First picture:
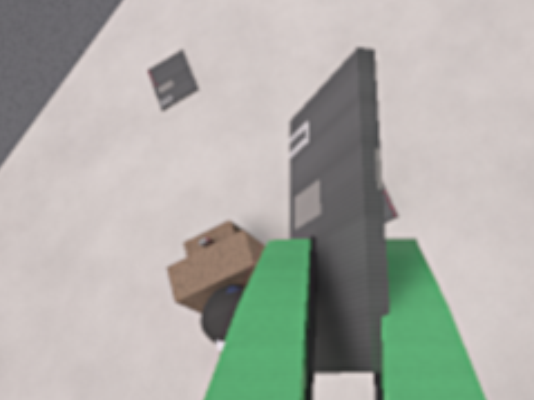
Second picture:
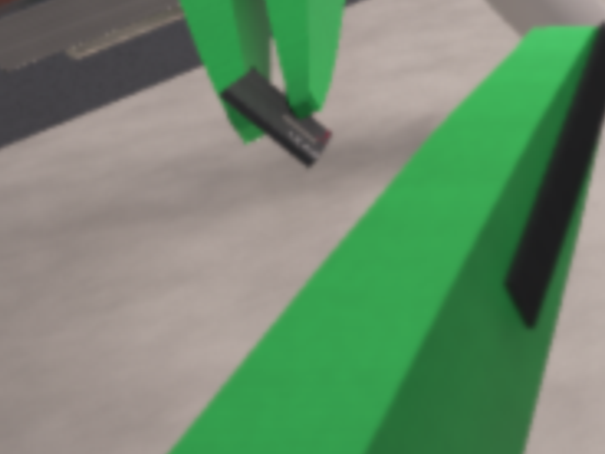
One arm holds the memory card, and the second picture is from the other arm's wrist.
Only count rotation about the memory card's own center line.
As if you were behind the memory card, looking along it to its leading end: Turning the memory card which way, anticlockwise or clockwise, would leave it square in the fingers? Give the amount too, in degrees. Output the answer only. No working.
Anticlockwise, 21°
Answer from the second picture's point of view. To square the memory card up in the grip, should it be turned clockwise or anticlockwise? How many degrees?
Clockwise, 21°
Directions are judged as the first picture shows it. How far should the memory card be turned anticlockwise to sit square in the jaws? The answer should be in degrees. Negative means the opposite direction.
21
